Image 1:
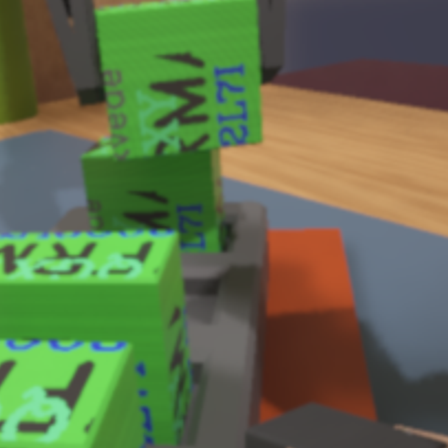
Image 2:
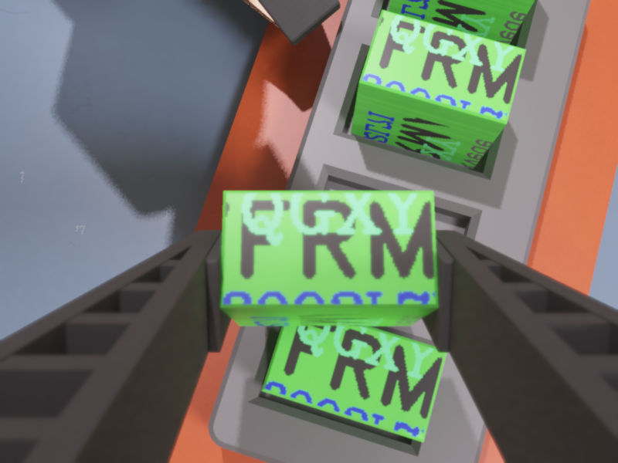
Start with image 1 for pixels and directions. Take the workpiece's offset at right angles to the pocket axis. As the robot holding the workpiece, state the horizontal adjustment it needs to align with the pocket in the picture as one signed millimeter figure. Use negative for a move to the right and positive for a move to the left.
+15.9 mm

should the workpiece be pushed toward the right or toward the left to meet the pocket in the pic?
toward the left

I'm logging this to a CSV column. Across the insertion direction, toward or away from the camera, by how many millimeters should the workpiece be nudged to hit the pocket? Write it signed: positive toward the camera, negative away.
17.3

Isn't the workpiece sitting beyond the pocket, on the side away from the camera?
Yes

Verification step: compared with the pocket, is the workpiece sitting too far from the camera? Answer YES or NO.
YES
